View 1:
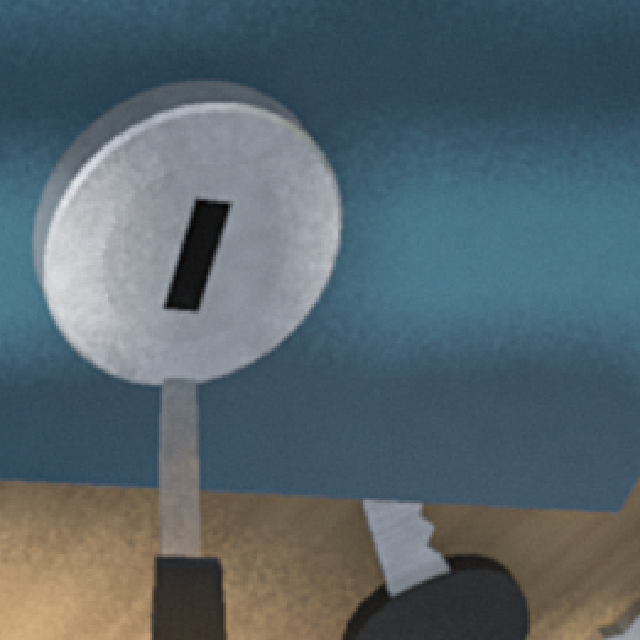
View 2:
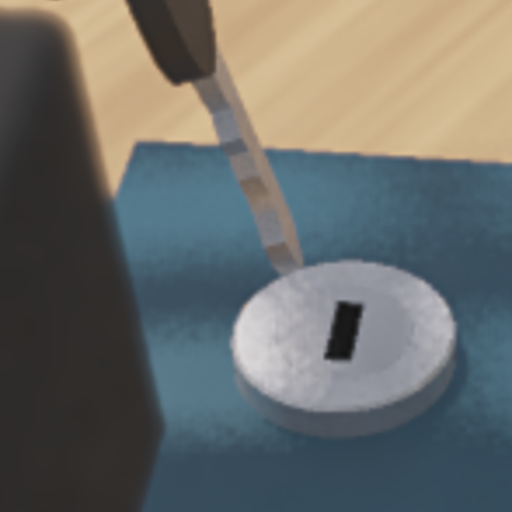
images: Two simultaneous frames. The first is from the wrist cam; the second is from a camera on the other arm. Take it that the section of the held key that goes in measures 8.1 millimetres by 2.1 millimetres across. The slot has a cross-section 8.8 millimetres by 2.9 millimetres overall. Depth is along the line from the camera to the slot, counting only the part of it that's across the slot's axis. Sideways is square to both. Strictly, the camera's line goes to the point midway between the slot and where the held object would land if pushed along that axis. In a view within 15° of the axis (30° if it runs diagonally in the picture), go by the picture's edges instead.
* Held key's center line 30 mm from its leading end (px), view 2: x=182, y=15
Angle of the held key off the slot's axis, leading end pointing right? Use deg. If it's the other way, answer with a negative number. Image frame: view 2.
15.9
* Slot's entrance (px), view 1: x=196, y=256
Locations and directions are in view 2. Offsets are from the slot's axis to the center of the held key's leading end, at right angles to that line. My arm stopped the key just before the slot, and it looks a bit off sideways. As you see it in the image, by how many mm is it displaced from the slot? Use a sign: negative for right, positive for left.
+4.8 mm
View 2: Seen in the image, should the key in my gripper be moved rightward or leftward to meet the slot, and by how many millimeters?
Rightward, 4.8 mm
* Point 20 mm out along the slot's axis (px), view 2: x=338, y=178
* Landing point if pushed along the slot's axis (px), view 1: x=129, y=309
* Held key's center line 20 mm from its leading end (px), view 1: x=177, y=590
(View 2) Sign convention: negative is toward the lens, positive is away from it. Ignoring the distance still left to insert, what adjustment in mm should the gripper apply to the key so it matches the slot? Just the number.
3.8
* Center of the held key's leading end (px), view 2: x=291, y=264
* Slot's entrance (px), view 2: x=344, y=331
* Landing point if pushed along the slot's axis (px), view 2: x=297, y=360
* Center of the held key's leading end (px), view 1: x=177, y=408
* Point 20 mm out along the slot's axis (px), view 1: x=285, y=414
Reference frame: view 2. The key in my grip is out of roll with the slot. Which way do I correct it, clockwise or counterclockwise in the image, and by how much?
Clockwise, by 12.9°.
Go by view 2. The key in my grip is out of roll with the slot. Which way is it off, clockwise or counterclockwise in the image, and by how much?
Counterclockwise, by 12.9°.
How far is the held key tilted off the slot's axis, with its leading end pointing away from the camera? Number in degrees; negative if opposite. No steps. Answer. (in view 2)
-3.1
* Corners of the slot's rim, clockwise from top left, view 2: x=337, y=301, x=364, y=303, x=352, y=362, x=323, y=360
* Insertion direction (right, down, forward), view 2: [-0.07, 0.81, 0.58]
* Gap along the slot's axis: 12.8 mm
